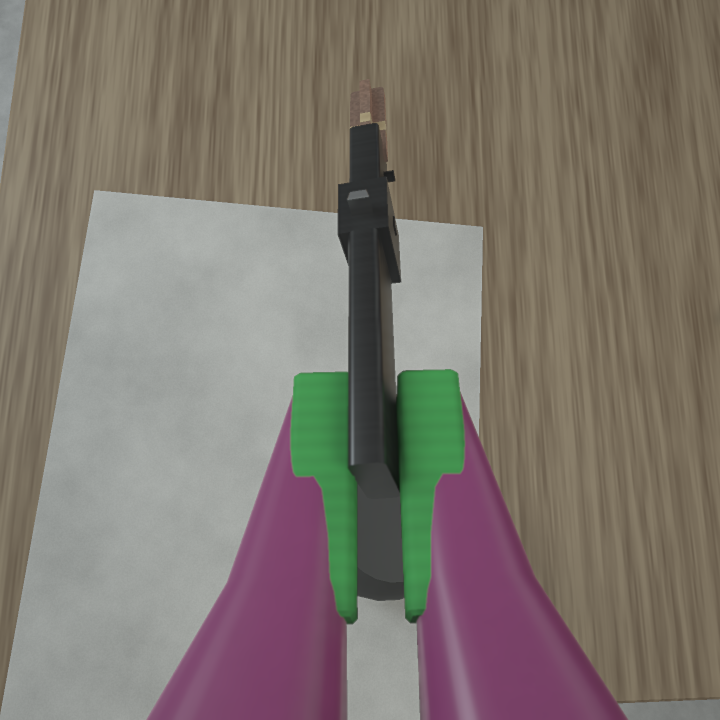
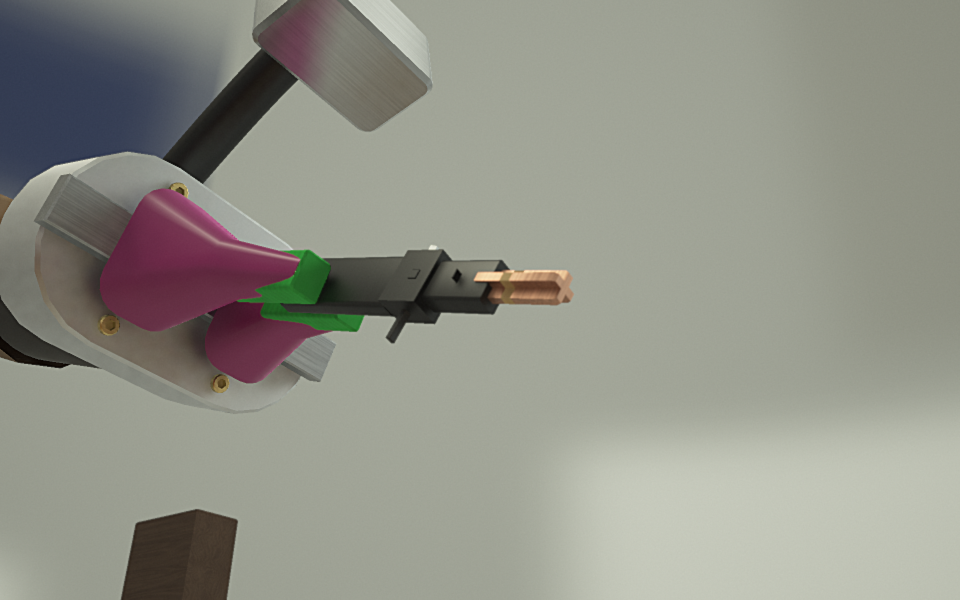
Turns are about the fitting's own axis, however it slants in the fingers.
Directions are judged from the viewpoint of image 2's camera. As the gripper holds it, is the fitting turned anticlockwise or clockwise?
clockwise
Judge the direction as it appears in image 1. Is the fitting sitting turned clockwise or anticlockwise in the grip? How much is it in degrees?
10 deg anticlockwise
